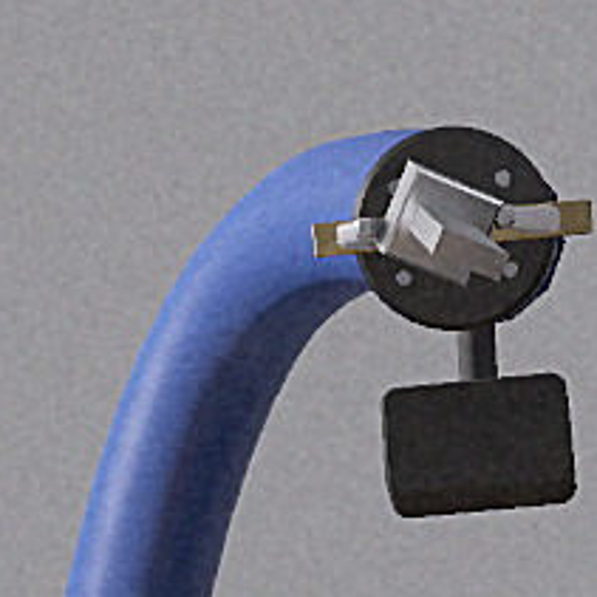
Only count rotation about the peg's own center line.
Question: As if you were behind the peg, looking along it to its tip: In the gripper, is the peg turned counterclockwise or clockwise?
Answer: counterclockwise
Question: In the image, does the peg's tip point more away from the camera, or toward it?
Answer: toward
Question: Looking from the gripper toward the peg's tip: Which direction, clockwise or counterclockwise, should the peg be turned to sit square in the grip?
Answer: clockwise
